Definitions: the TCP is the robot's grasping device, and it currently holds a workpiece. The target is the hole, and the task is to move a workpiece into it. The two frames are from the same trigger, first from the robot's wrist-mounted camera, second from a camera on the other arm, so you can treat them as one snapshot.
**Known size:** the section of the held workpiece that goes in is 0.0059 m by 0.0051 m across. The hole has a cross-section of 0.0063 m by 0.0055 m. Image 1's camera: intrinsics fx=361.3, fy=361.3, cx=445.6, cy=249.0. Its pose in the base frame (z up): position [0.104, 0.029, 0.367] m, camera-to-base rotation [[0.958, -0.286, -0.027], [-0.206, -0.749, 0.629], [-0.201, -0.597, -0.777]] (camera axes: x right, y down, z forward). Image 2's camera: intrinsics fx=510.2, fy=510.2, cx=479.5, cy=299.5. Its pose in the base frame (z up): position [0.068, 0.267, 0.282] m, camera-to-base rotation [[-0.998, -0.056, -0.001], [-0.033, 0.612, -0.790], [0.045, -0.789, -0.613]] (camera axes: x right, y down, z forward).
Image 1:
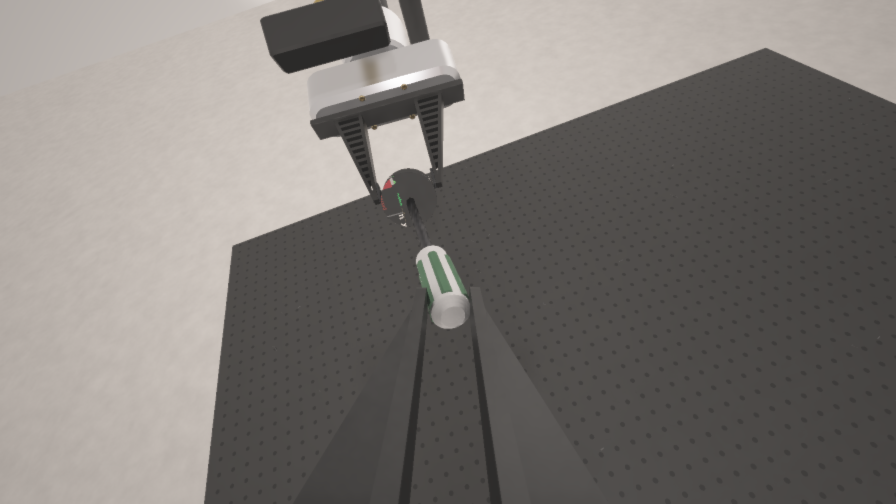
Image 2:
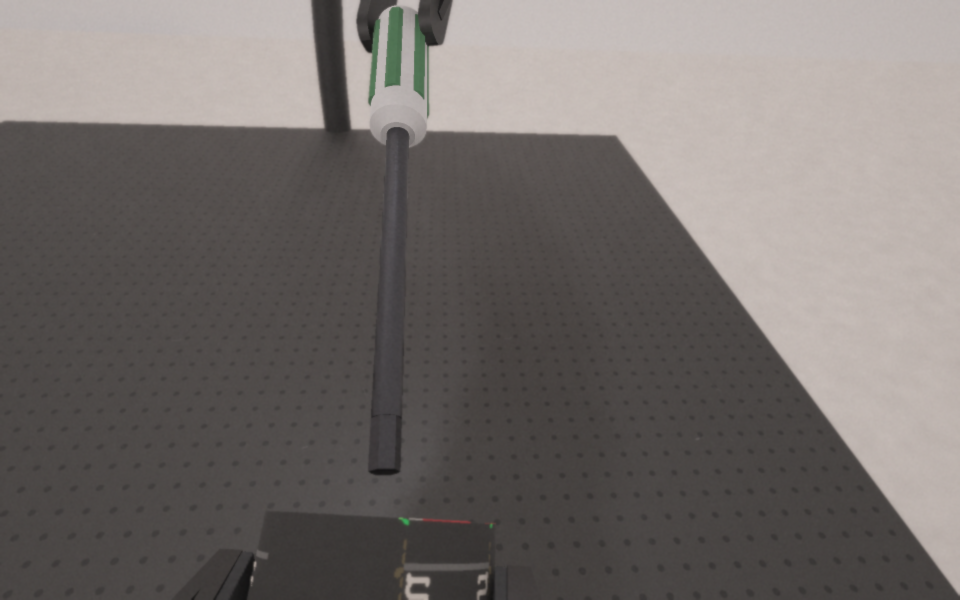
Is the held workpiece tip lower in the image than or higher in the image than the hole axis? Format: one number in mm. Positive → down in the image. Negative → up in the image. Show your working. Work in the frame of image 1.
Tip at (410, 201), hole at (410, 201)
Gap along the axis ≈ 7.2 mm
Pushed straight in, it lands at (410, 199)
Its miss has a component of 2.3 px up in the image
Scale that way ≈ 1.39 px/mm
Offset = 2.3 / 1.39 = 1.7 mm
Answer: -1.7

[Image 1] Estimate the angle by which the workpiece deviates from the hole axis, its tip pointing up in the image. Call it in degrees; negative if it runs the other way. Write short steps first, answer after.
Tip at (410, 201)
50 mm back along its center line: (420, 229)
If it were straight, that would be at (409, 224)
The difference has a component of 5.6 px down in the image
At about 1.71 px/mm, that's 5.6 / 1.71 = 3.3 mm
Its tail end leans asin(3.3 / 50) = 4° that way, so its tip points up in the image
Answer: +4

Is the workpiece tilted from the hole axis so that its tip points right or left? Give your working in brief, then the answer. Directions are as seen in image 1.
Tip at (410, 201)
50 mm back along its center line: (420, 229)
If it were straight, that would be at (409, 224)
The difference has a component of 10.8 px right
At about 1.8 px/mm, that's 10.8 / 1.8 = 6.0 mm
Its tail end leans asin(6.0 / 50) = 7° that way, so its tip points left
Answer: Left
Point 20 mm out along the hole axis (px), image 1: (410, 209)
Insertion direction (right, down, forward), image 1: [-0.08, -0.37, 0.92]
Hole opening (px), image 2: (380, 517)
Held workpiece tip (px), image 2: (384, 473)
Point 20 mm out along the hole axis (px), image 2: (394, 404)
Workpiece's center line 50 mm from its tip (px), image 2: (393, 245)
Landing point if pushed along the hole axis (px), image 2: (379, 516)

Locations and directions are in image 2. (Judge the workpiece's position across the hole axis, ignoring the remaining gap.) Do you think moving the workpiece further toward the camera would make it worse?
Yes

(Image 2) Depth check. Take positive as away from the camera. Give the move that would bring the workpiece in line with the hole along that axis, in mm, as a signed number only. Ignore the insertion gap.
+1.7
